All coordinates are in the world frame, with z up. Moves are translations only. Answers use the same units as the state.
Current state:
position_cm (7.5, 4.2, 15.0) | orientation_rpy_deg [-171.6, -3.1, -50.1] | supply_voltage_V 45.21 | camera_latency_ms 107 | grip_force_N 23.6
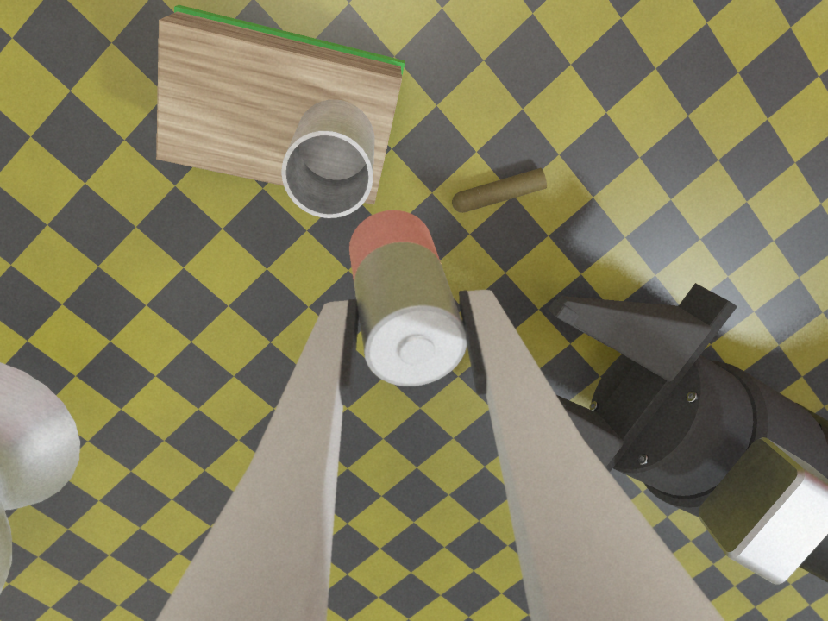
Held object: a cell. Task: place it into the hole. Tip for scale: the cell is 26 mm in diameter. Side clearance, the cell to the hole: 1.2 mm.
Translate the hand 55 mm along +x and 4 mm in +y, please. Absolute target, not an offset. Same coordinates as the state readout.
(13.0, 4.6, 15.0)
